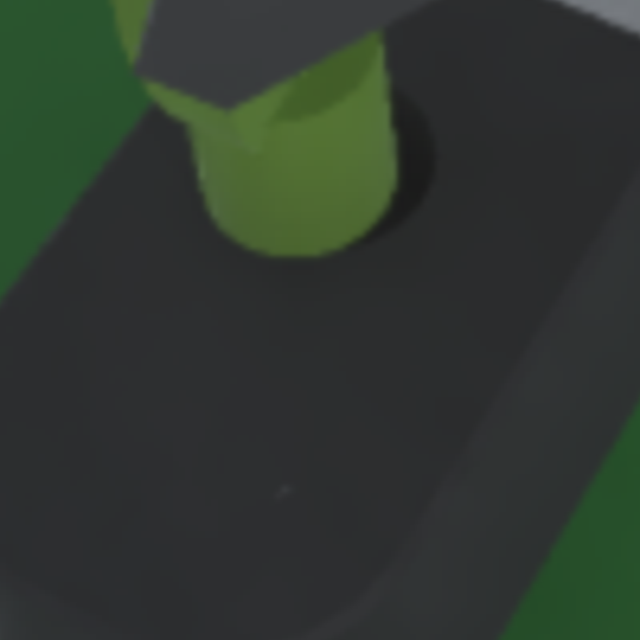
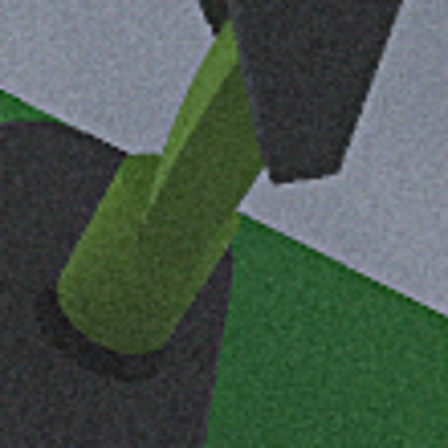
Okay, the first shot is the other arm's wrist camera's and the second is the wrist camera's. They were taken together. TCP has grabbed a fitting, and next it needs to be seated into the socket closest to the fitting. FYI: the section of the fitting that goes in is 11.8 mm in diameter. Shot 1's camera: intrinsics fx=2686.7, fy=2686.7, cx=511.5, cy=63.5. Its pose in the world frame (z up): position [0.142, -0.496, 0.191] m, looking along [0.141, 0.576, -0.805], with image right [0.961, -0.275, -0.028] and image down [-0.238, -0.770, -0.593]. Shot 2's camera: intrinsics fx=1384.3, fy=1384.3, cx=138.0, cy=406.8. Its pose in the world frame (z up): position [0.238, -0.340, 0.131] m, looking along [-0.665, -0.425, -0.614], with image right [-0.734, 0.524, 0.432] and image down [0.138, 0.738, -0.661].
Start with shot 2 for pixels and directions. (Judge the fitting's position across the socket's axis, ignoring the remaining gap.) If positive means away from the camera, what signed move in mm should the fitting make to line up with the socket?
-2 mm

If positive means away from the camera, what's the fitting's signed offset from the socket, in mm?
+2 mm
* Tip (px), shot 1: [299, 179]
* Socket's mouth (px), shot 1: [327, 158]
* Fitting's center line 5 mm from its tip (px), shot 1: [292, 132]
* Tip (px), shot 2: [112, 310]
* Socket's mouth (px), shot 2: [101, 329]
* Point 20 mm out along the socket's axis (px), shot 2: [199, 165]
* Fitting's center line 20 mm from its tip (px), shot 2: [210, 146]
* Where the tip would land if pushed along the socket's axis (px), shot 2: [109, 316]
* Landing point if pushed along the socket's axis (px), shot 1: [301, 185]

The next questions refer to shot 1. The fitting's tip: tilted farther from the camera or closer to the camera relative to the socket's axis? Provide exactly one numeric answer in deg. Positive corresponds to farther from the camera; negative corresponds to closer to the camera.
0
